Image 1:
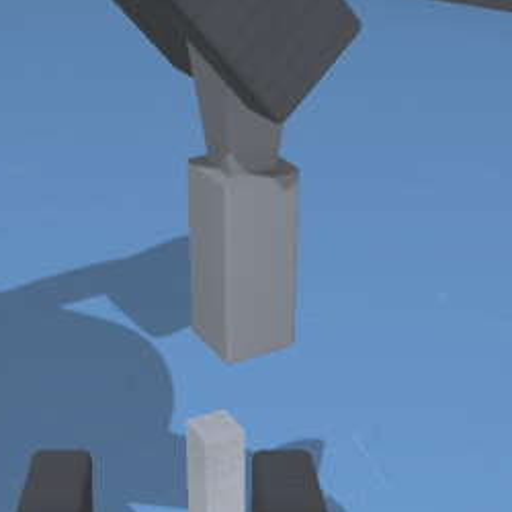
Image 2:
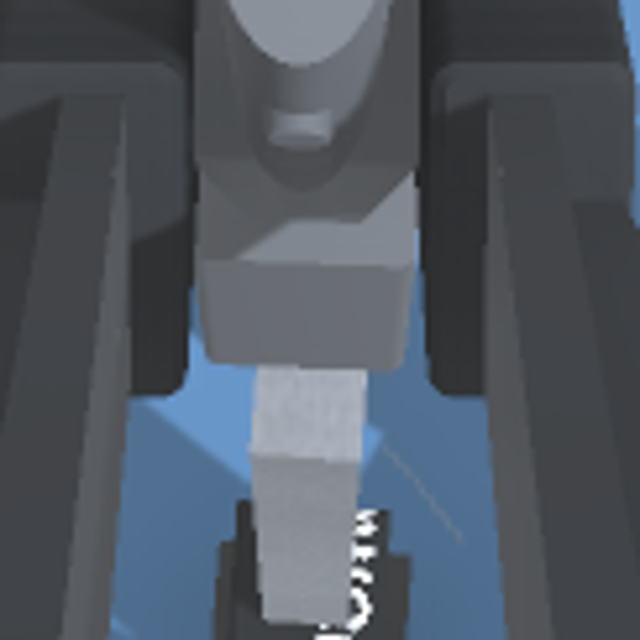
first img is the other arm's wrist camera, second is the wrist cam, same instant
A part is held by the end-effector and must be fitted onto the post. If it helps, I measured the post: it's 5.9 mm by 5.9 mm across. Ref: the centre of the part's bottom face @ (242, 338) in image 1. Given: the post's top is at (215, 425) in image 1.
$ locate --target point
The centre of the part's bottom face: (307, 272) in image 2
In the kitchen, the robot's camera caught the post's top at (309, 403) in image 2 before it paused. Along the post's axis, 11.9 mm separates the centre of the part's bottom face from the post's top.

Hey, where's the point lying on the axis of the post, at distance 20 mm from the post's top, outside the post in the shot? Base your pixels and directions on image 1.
(212, 292)
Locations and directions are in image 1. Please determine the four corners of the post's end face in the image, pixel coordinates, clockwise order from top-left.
(185, 420), (224, 409), (245, 431), (205, 443)
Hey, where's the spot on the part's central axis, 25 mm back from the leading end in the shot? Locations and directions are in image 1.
(242, 152)
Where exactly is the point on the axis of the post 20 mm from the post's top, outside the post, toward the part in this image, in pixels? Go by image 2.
(309, 323)
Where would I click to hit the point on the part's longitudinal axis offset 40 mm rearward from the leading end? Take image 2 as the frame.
(307, 50)
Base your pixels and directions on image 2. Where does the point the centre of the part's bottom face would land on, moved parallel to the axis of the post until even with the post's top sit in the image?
(307, 322)
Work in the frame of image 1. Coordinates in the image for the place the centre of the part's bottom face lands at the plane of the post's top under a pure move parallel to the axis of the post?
(242, 415)
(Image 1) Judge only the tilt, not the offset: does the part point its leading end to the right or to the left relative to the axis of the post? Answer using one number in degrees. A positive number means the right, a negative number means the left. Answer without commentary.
0
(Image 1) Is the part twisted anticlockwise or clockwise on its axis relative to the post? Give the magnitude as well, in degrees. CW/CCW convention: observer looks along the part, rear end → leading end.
Anticlockwise, 2°
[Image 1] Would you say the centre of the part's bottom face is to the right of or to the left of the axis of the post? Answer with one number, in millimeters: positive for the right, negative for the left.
3.7
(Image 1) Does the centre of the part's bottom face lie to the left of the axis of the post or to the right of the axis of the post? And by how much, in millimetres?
Right, 3.7 mm
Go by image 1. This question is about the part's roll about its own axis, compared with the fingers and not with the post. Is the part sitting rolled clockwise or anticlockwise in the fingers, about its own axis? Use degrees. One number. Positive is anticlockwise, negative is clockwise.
-2
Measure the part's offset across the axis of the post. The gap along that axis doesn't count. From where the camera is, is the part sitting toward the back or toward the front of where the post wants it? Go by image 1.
back
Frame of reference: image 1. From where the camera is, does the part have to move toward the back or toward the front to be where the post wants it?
front
